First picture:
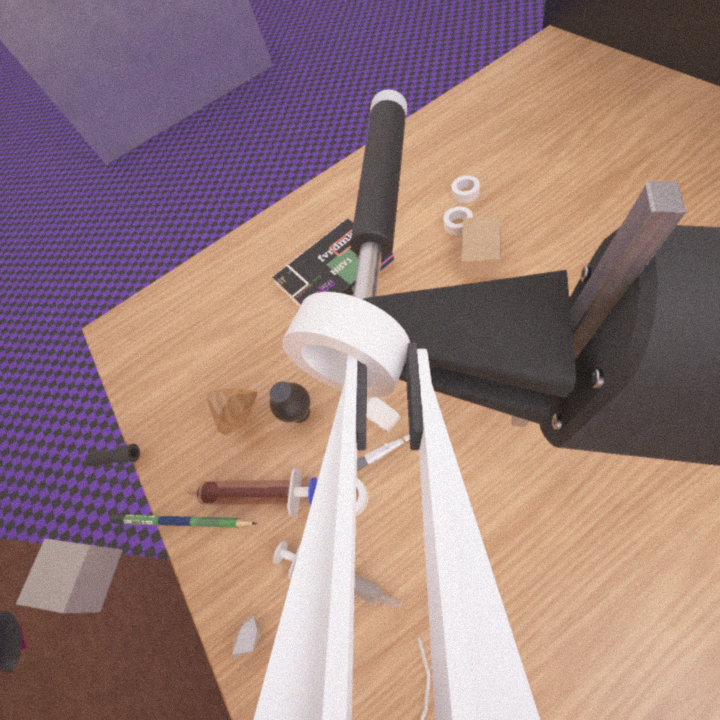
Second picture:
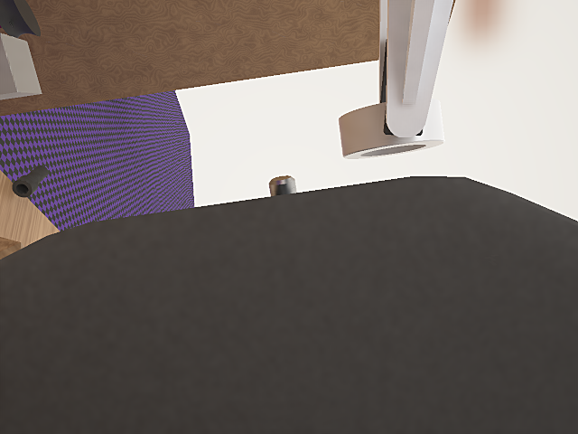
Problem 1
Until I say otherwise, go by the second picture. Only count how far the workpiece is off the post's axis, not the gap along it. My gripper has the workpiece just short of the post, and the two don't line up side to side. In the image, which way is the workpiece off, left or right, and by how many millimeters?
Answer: Right, 33.1 mm
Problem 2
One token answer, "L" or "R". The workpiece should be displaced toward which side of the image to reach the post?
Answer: L
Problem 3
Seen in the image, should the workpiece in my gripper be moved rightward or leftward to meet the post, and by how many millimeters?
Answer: Leftward, 33.1 mm
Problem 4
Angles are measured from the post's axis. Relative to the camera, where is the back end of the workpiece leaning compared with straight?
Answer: Away from the camera
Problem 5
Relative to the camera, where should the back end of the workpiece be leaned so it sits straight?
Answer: Toward the camera
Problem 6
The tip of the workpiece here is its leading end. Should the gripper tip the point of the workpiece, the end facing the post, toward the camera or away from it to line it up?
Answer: Away from it
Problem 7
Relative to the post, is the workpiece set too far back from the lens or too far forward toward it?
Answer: Too far forward toward the lens, 2.0 mm.
